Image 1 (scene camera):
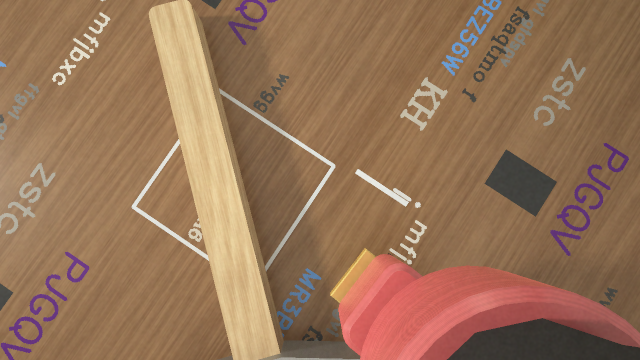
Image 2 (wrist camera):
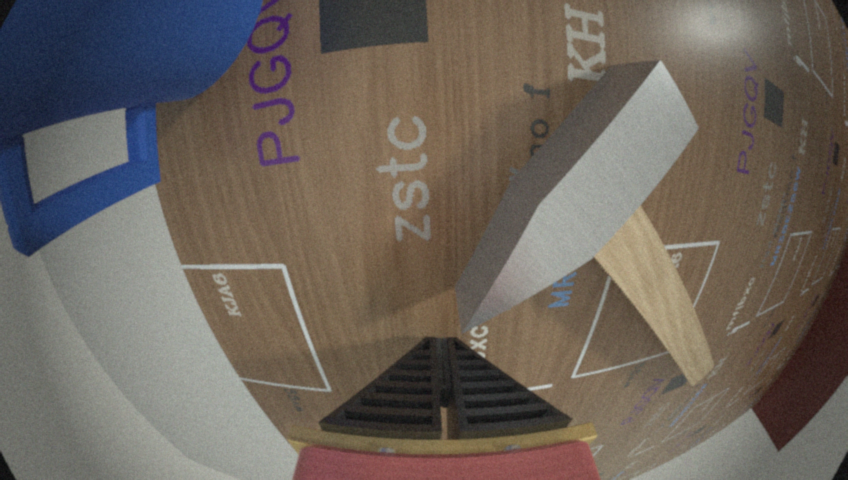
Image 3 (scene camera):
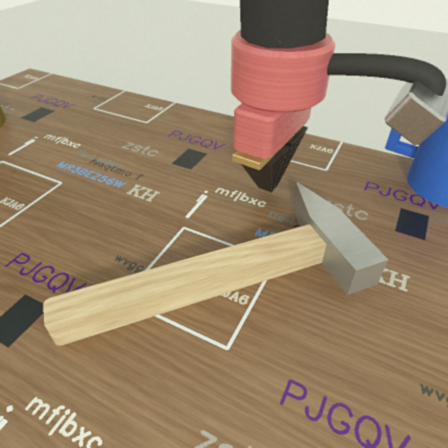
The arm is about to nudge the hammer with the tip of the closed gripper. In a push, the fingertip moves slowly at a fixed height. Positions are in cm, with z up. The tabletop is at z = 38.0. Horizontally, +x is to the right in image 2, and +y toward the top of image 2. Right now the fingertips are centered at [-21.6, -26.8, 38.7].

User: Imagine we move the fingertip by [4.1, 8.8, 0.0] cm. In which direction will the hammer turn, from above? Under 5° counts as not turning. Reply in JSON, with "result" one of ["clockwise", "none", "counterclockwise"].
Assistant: {"result": "clockwise"}

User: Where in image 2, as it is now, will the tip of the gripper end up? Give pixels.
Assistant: [575, 129]
